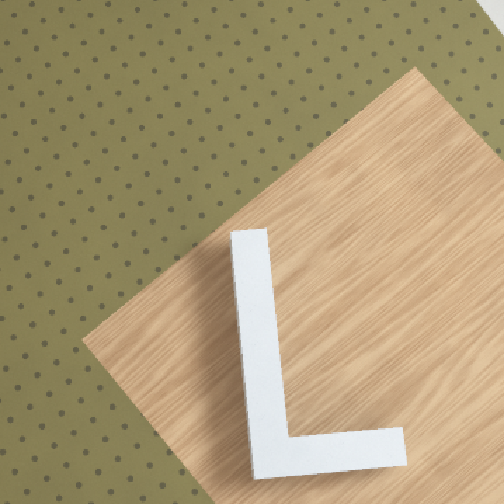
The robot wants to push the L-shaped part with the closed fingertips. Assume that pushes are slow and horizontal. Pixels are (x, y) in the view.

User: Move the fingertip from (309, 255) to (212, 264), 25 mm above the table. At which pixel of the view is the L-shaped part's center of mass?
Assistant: (285, 384)

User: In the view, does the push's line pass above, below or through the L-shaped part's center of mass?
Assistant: Above it

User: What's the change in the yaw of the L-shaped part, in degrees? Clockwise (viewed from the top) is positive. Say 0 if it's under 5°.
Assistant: -22
